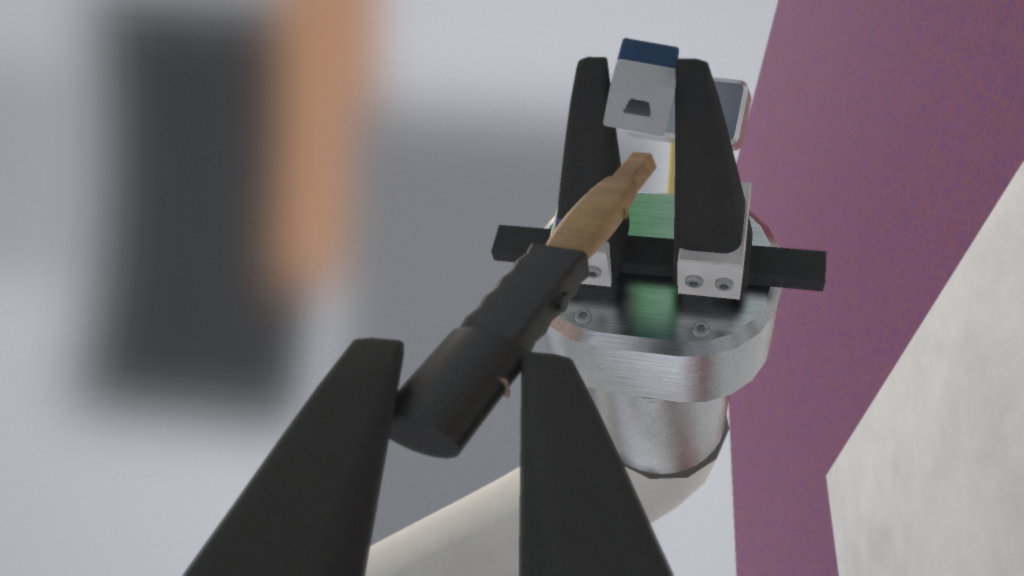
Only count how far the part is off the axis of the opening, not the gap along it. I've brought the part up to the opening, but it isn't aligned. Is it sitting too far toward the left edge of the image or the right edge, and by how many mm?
The right edge, 2.7 mm
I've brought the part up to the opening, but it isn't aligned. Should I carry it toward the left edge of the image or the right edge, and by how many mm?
The left edge, 2.7 mm
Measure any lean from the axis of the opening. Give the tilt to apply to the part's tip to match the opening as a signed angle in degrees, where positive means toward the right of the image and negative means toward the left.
-16°
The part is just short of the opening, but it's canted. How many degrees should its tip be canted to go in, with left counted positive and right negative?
+16°
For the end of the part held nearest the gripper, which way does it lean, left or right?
left
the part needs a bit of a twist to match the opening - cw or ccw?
cw
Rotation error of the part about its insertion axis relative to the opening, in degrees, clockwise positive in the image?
-14
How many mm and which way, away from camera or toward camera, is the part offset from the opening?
0.7 mm away from the camera.
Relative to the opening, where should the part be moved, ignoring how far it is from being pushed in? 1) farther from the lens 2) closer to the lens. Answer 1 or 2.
2
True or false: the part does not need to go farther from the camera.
True
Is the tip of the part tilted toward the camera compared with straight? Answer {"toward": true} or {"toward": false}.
{"toward": true}
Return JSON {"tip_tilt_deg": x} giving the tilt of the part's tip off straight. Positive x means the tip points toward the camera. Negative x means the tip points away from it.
{"tip_tilt_deg": 3}
